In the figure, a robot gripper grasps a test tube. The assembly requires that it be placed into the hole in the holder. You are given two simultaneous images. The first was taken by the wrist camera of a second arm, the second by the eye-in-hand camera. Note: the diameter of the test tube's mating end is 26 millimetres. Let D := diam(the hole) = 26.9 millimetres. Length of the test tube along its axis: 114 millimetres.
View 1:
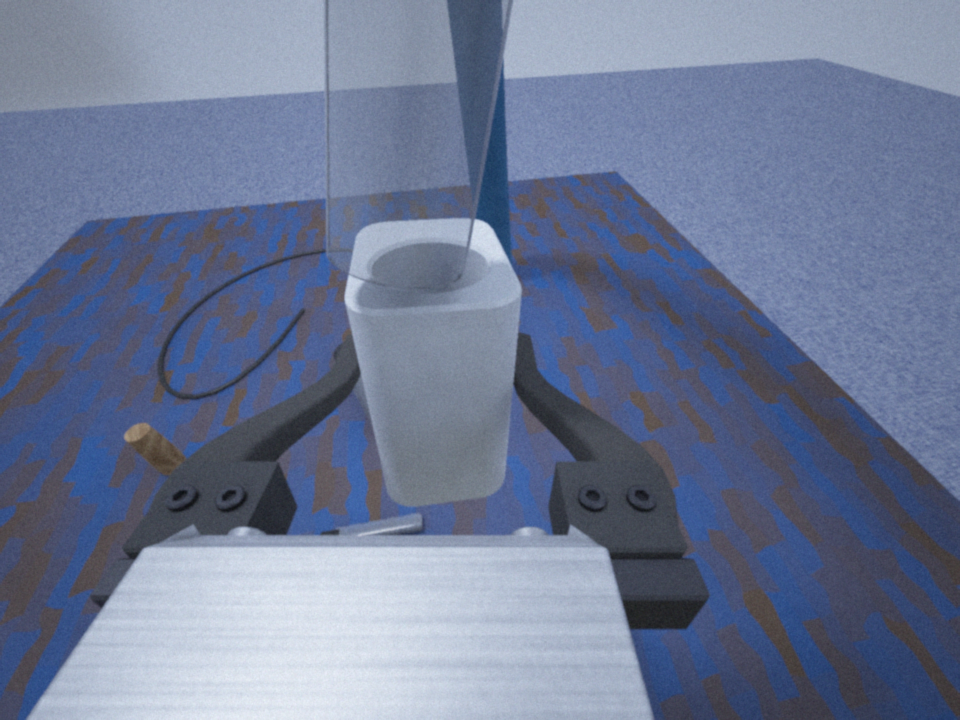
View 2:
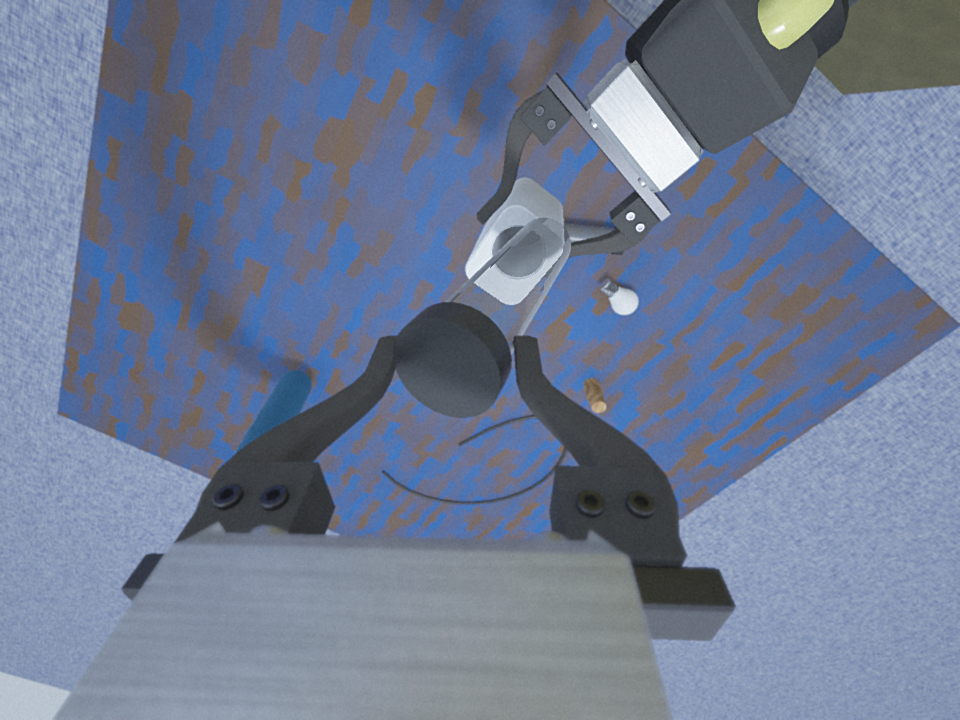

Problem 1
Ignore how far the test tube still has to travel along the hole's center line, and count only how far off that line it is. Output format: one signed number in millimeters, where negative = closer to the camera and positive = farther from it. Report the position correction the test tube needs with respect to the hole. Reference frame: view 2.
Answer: 8.2
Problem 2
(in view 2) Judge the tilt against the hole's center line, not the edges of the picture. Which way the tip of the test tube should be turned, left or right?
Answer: It should be turned to the left.
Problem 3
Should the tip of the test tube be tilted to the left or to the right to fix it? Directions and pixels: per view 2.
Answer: The tip should be tilted to the left.
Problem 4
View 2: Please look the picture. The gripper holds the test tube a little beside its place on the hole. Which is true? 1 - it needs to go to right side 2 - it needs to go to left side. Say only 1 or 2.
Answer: 2
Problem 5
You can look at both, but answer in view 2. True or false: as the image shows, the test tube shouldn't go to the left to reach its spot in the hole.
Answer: False
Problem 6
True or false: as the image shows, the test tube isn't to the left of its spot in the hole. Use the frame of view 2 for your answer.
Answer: True
